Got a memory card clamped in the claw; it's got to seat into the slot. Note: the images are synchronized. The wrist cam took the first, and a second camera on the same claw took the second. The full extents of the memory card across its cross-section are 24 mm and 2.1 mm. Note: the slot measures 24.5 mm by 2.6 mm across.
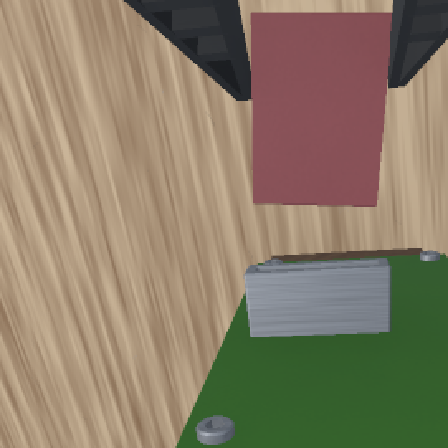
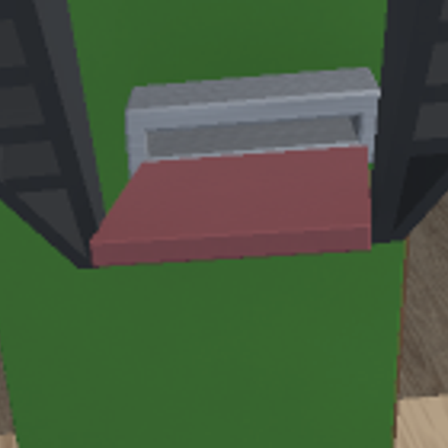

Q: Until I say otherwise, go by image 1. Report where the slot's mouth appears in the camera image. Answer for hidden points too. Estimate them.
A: (316, 265)
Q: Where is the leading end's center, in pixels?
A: (314, 204)
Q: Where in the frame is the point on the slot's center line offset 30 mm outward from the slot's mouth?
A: (309, 105)
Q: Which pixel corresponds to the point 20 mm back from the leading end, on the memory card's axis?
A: (318, 91)
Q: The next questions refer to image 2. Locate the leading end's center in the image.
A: (253, 164)
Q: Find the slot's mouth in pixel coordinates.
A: (252, 137)
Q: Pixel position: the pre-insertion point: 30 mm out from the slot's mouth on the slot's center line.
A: (258, 211)
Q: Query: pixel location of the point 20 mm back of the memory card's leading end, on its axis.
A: (238, 211)
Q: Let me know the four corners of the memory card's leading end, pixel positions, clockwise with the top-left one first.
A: (142, 161), (367, 144), (366, 166), (144, 183)
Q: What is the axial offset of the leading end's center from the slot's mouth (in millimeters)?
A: 12.2
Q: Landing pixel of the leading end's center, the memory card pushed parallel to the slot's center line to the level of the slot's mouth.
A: (251, 137)
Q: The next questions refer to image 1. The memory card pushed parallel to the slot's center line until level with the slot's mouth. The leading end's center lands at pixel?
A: (317, 265)
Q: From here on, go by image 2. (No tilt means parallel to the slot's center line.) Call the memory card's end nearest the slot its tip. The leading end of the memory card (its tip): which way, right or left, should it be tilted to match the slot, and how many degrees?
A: Left, 5°
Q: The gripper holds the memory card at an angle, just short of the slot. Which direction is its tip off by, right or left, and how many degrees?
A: Right, 5 degrees
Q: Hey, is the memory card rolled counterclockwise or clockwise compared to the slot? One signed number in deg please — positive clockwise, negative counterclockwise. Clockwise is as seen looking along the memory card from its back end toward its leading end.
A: -1
